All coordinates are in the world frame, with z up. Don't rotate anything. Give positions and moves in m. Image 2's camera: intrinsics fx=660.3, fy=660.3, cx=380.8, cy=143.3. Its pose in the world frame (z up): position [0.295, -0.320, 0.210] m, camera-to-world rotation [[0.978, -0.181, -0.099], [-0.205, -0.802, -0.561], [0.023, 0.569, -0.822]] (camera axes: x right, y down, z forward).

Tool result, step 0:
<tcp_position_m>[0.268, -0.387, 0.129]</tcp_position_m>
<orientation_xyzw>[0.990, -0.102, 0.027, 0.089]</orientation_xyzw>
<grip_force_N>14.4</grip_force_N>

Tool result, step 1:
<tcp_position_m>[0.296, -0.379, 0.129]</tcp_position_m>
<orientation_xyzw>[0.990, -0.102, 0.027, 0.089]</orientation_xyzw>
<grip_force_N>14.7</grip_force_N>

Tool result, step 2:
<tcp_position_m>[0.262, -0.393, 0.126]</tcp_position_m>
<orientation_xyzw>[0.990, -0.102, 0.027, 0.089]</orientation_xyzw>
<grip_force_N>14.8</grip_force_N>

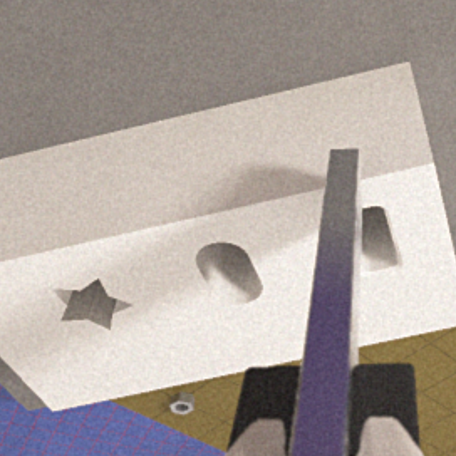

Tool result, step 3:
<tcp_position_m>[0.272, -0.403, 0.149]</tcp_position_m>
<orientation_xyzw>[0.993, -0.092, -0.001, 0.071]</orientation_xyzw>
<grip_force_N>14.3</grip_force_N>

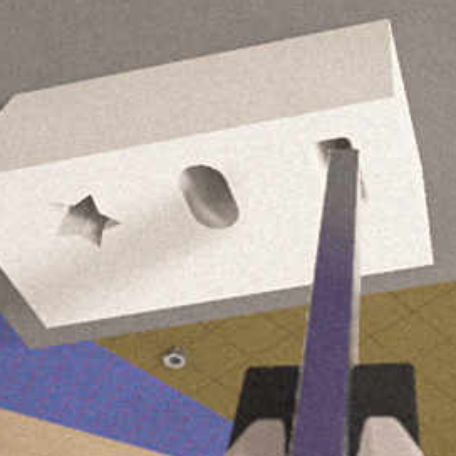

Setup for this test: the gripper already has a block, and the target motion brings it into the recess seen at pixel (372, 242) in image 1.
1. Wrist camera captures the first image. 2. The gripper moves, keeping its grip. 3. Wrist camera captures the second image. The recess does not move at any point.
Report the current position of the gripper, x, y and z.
[0.272, -0.403, 0.149]

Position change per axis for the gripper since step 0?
[0.004, -0.016, 0.020]
